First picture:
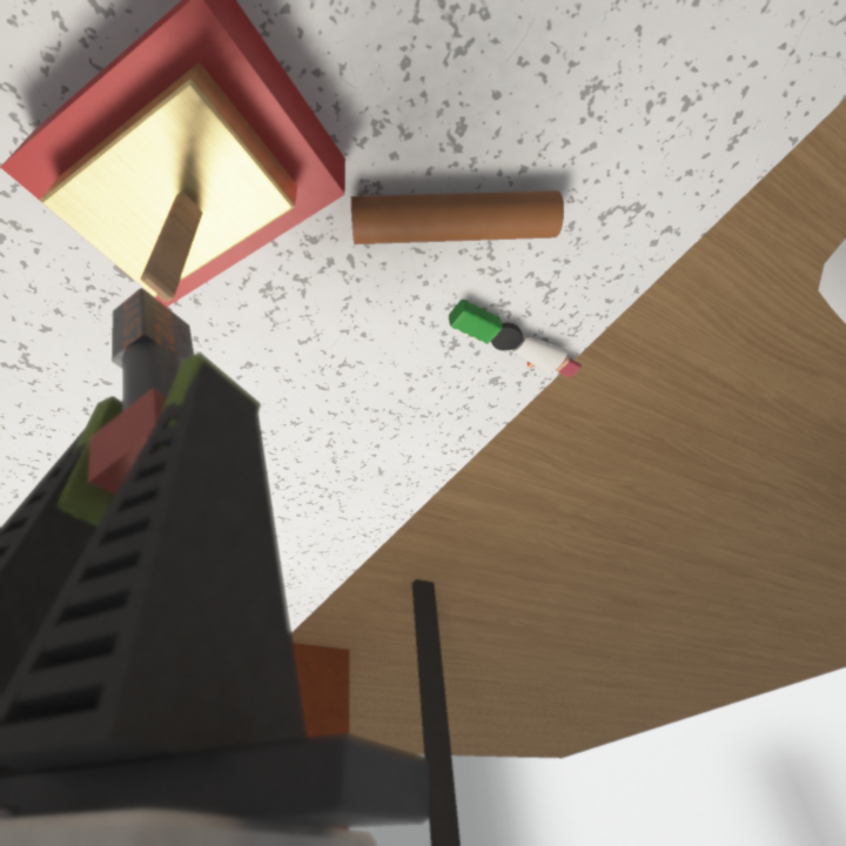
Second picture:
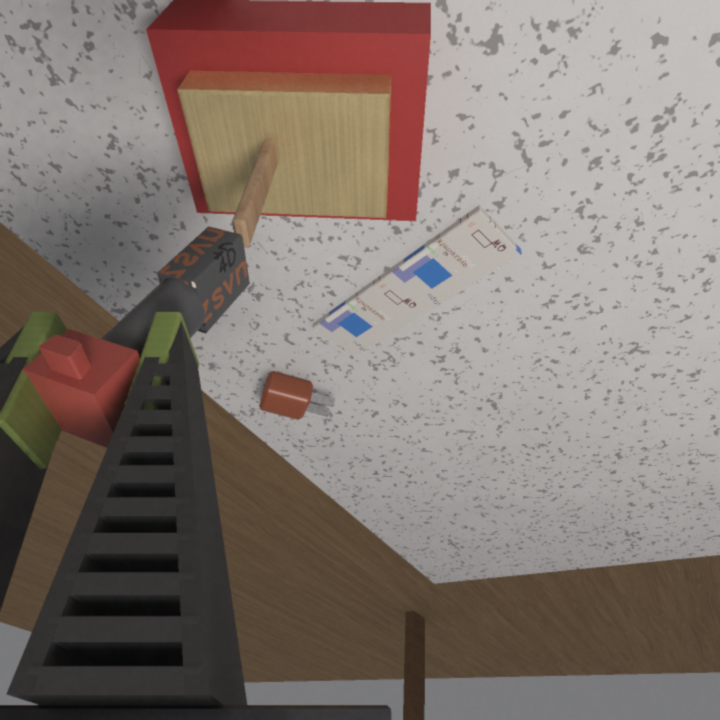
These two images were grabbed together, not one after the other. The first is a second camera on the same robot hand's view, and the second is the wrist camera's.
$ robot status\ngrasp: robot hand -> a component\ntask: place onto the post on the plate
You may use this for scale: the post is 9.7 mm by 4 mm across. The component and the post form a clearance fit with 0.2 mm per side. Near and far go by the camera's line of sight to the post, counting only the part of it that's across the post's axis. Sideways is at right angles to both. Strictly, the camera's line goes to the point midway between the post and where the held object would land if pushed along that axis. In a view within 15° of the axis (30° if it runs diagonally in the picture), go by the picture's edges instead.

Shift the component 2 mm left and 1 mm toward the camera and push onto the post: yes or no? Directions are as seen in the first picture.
No. Swing the component's tail end 11 degrees left and 13 degrees away from the camera, pivoting on its leading end. Then make that move, and slide it straight on.

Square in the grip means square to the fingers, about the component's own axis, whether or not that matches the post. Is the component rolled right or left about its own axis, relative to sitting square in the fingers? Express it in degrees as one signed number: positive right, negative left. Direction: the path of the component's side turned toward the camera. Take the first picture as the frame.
1
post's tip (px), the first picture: (156, 289)
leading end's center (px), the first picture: (152, 318)
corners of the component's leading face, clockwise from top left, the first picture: (110, 311), (141, 286), (191, 325), (162, 348)
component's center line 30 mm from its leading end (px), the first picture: (157, 386)
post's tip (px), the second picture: (240, 235)
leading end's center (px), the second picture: (229, 255)
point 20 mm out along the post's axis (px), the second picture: (223, 282)
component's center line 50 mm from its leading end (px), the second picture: (106, 381)
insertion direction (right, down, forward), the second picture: [0.08, -0.76, 0.65]
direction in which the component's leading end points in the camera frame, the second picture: [0.36, -0.66, 0.66]
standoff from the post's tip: 11 mm
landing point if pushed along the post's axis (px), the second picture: (238, 231)
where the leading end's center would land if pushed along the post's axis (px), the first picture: (161, 293)
